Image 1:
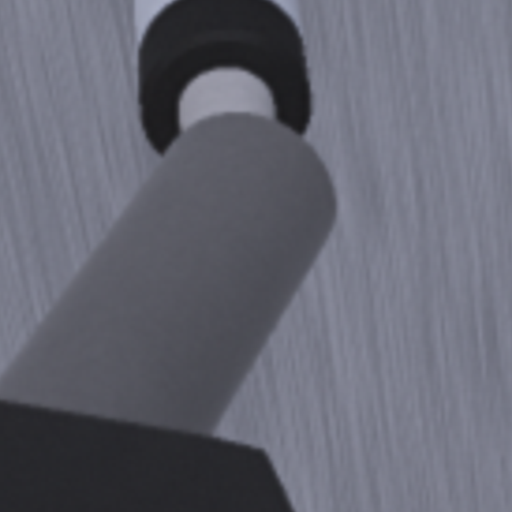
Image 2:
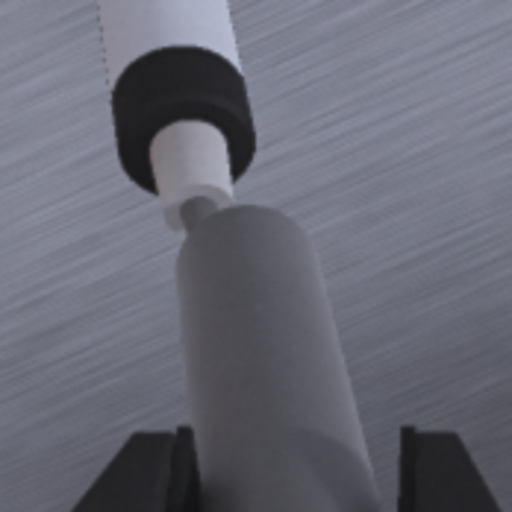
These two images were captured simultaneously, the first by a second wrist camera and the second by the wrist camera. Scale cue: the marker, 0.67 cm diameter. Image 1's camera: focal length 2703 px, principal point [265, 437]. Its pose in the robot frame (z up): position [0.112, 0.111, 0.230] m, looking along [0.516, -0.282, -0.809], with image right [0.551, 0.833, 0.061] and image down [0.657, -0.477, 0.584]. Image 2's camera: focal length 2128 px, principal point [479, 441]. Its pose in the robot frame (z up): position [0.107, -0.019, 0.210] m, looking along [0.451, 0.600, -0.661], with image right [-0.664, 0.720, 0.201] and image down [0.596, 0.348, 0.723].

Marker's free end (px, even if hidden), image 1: [236, 210]
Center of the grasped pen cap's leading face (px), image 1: [249, 193]
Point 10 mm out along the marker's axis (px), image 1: [244, 292]
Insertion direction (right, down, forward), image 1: [-0.06, -0.58, 0.81]
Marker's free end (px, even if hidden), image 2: [206, 253]
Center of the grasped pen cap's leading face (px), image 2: [247, 270]
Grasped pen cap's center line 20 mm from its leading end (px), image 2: [264, 370]
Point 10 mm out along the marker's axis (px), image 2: [220, 335]
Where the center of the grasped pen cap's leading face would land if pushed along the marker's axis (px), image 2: [242, 247]
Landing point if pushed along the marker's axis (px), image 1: [246, 171]
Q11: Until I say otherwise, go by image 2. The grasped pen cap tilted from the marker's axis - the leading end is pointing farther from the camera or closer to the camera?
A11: Farther
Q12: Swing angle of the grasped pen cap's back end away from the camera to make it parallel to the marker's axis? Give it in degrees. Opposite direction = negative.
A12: 20
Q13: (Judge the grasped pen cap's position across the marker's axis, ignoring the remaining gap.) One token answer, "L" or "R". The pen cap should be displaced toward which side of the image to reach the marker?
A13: L
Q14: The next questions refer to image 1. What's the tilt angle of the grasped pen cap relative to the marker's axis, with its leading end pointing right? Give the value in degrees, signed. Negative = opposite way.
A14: 20
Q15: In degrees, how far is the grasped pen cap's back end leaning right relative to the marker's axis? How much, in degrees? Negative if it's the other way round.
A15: -20
